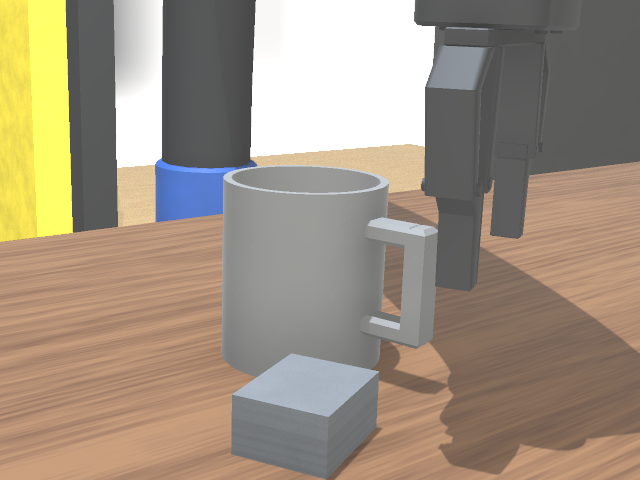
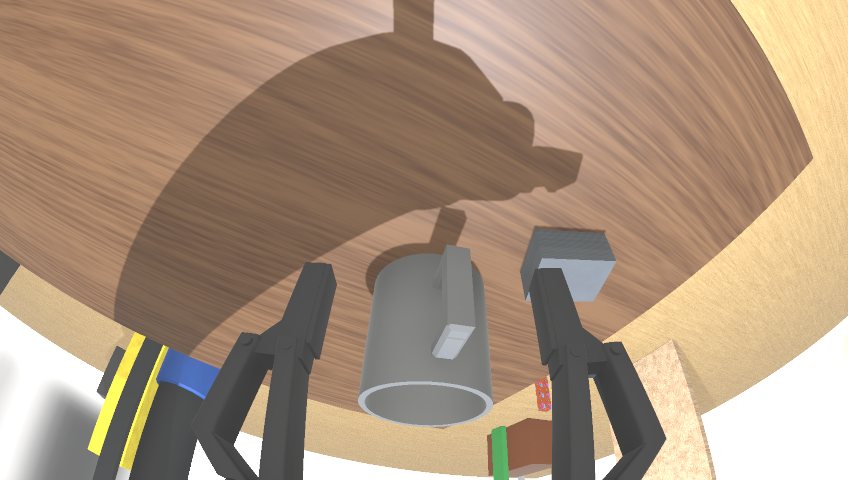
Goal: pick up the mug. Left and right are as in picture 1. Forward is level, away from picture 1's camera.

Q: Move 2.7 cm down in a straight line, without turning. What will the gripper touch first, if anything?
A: Nothing
